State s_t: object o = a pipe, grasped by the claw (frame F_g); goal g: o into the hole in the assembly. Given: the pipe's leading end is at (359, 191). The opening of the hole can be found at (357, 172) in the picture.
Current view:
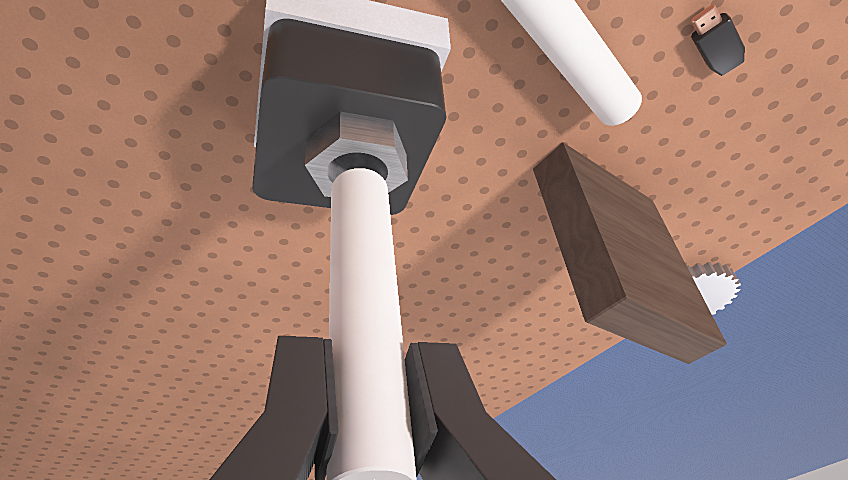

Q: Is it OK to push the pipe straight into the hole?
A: Not yet. Swing the pipe's back end 14° away from the camera, pivoting on its tip. Shift the pipe 1 mm away from the camera. Then slide it straight in.

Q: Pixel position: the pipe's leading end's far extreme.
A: (359, 212)

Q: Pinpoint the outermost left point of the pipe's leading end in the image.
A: (331, 191)

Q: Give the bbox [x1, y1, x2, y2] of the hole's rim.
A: [326, 152, 387, 191]

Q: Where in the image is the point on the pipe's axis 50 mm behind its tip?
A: (365, 325)

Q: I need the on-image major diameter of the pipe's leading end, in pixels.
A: 56 px

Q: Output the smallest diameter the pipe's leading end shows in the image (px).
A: 44 px

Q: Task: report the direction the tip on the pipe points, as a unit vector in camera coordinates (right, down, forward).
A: [-0.11, -0.69, 0.72]

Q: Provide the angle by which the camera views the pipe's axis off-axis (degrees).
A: 38°

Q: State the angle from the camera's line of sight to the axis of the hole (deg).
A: 50°

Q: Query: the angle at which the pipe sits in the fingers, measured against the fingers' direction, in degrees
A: 7°

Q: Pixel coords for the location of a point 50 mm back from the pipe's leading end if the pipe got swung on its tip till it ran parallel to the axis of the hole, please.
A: (360, 351)

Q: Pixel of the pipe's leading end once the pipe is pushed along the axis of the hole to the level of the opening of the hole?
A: (359, 171)
